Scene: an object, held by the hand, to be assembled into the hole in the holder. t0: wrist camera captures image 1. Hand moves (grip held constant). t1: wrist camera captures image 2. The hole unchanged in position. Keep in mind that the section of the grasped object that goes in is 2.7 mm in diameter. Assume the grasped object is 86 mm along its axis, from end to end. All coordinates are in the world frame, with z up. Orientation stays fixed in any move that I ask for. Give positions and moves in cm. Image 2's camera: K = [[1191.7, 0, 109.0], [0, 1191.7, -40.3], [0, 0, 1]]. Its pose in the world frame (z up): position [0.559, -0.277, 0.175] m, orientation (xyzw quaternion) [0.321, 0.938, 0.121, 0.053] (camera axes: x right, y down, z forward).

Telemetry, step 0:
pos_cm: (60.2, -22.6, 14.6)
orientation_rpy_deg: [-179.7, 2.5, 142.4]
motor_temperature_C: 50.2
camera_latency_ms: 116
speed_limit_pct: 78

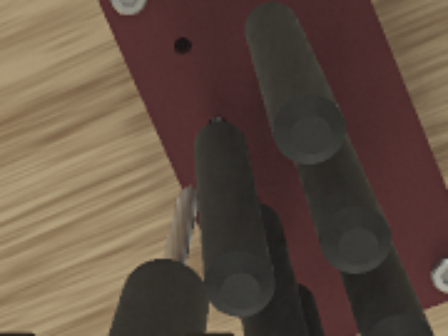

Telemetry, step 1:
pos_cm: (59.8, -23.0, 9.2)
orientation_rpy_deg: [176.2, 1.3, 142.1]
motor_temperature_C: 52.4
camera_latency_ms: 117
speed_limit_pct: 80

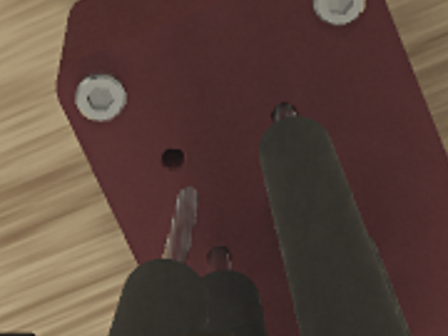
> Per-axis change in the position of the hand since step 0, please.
(-0.4, -0.4, -5.4)

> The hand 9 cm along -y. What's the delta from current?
(0.0, -9.0, 0.0)

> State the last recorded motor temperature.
52.4 C
